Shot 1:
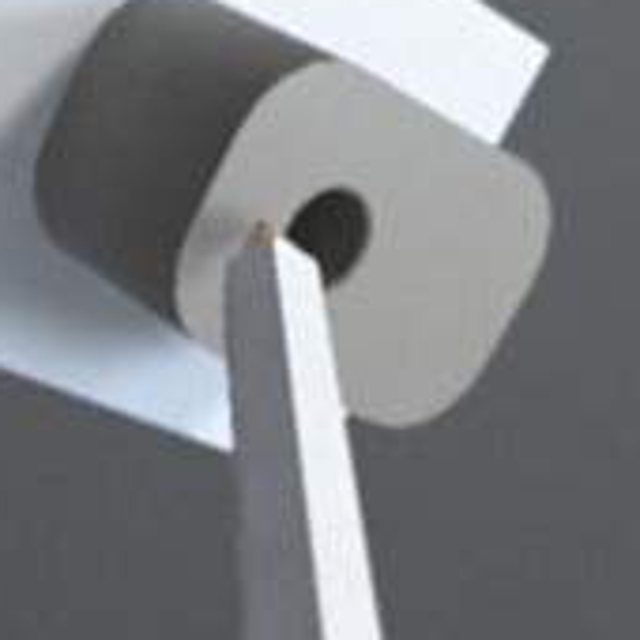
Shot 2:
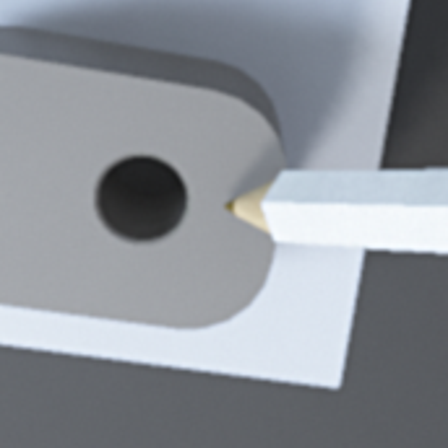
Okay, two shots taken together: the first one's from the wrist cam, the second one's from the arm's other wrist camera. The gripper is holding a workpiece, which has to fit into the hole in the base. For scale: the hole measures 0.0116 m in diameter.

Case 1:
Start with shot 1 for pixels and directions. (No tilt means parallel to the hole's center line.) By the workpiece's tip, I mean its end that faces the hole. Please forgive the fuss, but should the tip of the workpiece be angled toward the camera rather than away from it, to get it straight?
Yes

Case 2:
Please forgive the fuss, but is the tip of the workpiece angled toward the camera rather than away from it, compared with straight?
No

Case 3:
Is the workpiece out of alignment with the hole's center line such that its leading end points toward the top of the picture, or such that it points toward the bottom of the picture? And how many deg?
Up, 16°

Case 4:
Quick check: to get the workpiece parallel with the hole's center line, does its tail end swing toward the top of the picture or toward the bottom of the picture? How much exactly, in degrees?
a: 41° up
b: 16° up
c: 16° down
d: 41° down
b

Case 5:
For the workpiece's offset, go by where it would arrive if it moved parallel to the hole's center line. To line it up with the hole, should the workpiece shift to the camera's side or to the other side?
the other side

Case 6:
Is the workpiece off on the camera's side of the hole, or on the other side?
the camera's side
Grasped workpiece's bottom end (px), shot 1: (261, 224)
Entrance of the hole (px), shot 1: (325, 242)
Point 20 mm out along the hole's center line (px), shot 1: (442, 310)
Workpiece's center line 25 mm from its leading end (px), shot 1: (272, 320)
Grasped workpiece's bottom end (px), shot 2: (227, 206)
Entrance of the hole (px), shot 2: (142, 198)
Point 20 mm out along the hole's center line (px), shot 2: (133, 234)
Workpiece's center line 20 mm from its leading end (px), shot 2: (311, 208)
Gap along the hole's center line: 1.5 mm
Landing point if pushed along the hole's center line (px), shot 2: (227, 203)
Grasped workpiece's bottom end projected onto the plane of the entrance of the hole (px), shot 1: (253, 219)
